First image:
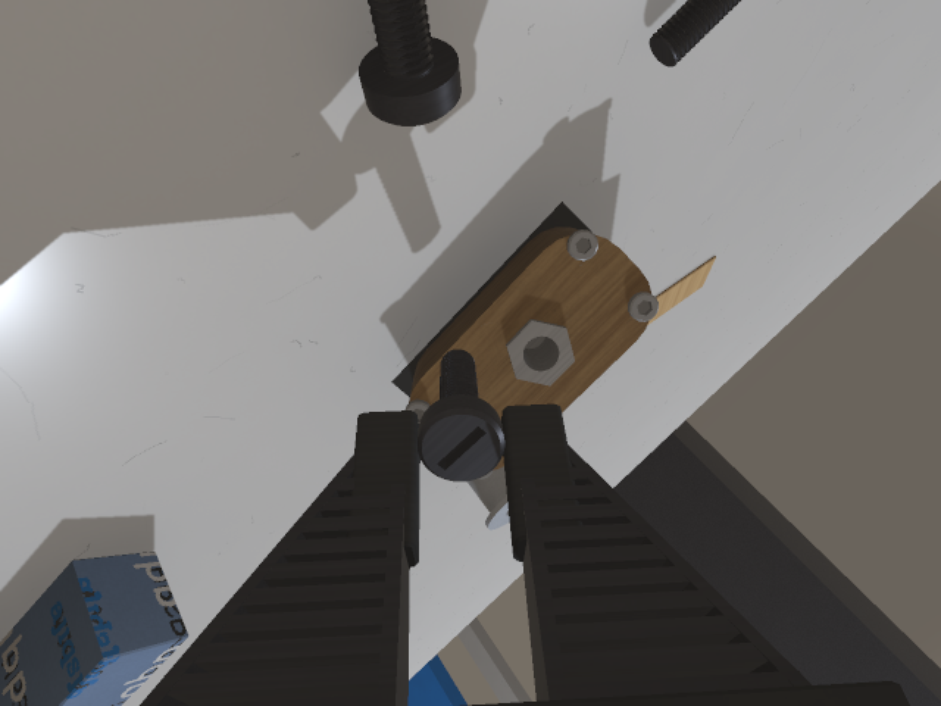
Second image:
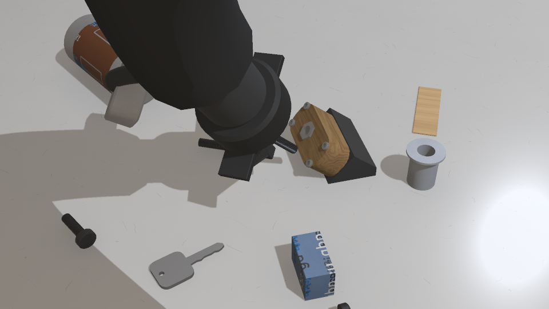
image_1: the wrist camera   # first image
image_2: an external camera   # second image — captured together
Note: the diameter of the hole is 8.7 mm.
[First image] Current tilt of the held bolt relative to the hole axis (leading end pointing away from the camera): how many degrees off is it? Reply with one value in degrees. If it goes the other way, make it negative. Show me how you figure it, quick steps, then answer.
Leading end at (457, 364)
30 mm back along its center line: (460, 436)
If it were straight, that would be at (459, 414)
The difference has a component of 21.8 px away from the camera
At about 5.25 px/mm, that's 21.8 / 5.25 = 4.2 mm
Its rear end leans asin(4.2 / 30) = 8° that way, so its leading end points towards the camera
Answer: -8
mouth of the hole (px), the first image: (541, 353)
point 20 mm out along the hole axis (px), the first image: (556, 381)
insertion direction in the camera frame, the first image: [-0.03, -0.28, 0.96]
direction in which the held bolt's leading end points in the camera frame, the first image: [-0.04, -0.42, 0.91]
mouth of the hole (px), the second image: (306, 130)
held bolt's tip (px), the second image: (294, 149)
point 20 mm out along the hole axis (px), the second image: (288, 121)
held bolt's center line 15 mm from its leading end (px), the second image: (282, 142)
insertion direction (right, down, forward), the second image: [0.76, 0.35, 0.55]
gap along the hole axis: 6.5 mm
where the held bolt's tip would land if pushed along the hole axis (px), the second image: (300, 152)
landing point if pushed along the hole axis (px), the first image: (457, 356)

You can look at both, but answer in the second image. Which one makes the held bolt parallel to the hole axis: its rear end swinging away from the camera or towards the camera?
away

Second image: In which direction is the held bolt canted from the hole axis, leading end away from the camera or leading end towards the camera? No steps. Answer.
away
